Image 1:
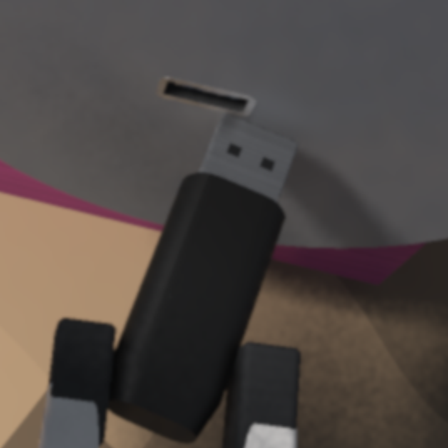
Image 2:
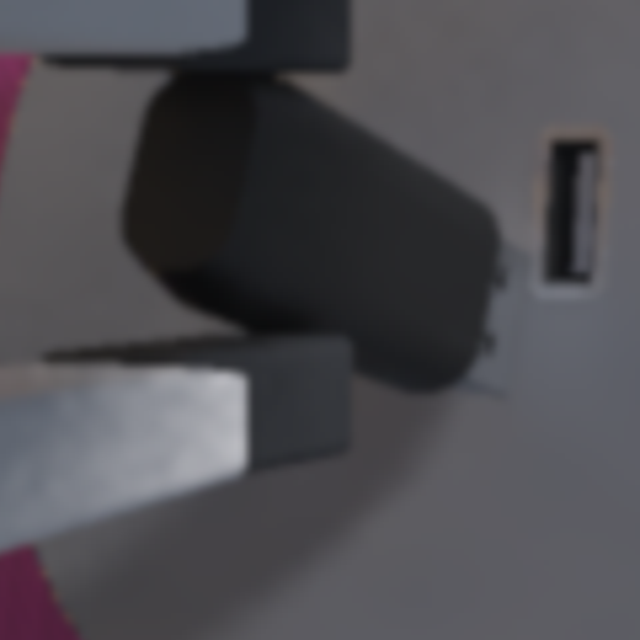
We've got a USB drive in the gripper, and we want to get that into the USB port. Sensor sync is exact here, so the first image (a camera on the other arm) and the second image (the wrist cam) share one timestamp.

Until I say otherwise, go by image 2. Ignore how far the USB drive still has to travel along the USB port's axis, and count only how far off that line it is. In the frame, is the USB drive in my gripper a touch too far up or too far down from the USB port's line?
down
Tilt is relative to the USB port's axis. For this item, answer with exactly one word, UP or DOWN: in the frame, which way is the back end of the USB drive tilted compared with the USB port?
UP
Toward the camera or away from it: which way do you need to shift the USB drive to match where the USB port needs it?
Toward
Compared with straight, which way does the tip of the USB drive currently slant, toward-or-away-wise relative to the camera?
Away from the camera
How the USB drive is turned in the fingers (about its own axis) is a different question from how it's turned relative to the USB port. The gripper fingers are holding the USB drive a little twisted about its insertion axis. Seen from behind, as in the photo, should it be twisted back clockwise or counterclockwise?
Counterclockwise
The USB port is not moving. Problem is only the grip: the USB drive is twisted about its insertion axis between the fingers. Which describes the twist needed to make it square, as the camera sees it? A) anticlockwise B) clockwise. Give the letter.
A
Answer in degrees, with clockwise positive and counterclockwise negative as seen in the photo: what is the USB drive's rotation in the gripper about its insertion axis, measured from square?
+4°
